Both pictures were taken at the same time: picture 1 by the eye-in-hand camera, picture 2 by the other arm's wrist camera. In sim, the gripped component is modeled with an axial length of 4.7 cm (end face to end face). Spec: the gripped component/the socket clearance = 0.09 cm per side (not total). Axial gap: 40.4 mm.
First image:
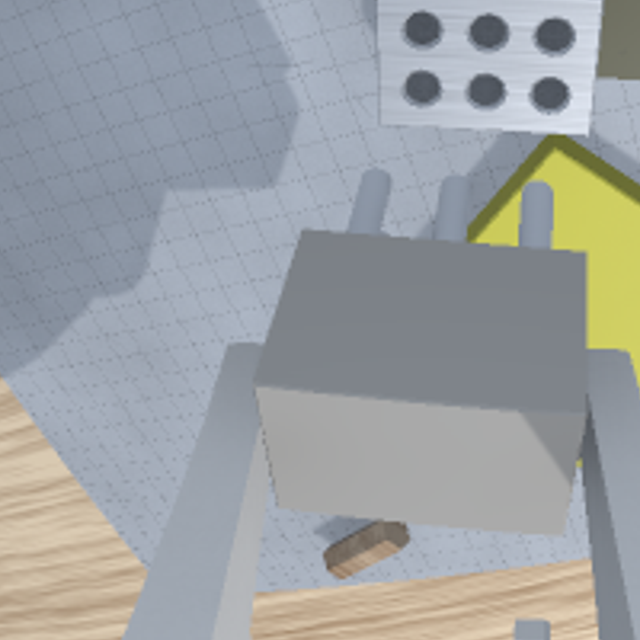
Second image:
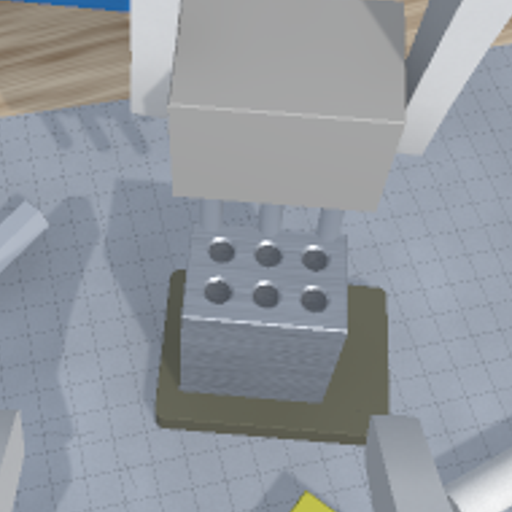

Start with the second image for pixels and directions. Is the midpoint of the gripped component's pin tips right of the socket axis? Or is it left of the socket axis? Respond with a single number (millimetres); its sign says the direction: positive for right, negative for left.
-2.1
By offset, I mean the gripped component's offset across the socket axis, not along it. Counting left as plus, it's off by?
2.1 mm
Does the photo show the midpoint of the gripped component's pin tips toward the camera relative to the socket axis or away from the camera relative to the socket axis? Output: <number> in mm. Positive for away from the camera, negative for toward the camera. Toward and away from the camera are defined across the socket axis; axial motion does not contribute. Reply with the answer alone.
-7.5
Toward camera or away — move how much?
7.5 mm away from the camera.
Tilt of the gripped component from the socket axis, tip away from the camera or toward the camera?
Away
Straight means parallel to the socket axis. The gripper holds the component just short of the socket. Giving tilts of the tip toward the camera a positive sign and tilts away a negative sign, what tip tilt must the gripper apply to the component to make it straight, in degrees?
+5°
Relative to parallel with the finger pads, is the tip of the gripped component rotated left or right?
Right
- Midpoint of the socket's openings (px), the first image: (486, 62)
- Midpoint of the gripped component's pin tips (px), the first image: (455, 218)
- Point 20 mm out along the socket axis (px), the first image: (482, 113)
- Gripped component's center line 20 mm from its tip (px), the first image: (441, 310)
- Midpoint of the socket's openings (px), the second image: (267, 274)
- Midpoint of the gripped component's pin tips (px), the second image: (270, 201)
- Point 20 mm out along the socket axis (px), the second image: (275, 229)
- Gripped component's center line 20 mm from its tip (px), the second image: (278, 146)
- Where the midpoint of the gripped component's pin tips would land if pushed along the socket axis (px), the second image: (255, 298)
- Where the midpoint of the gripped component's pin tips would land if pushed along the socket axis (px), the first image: (470, 97)
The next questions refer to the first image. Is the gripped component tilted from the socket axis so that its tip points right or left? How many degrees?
Right, 1°
